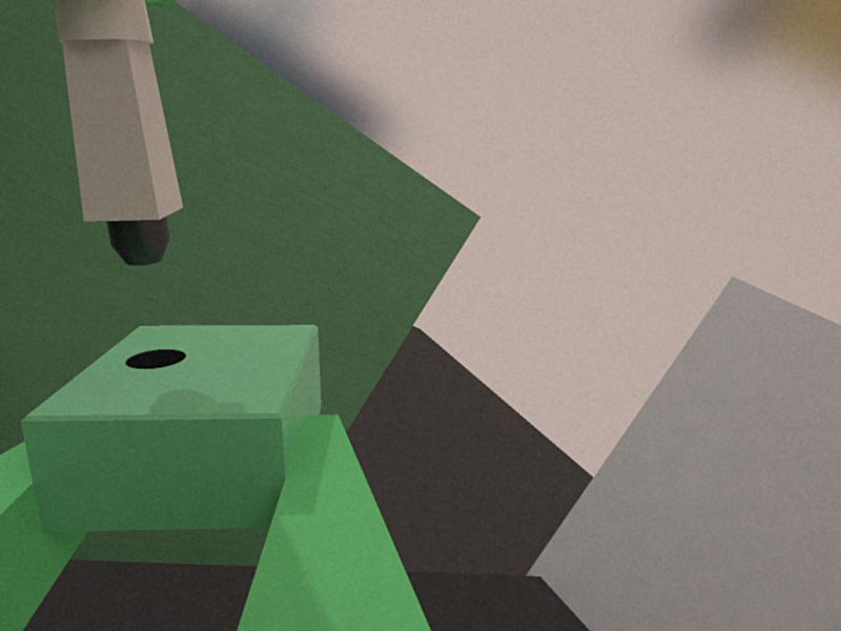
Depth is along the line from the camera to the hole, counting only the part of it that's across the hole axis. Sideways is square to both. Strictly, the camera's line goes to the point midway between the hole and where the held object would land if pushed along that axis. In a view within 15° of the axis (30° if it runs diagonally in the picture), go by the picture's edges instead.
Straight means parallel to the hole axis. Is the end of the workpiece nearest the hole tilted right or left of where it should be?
right
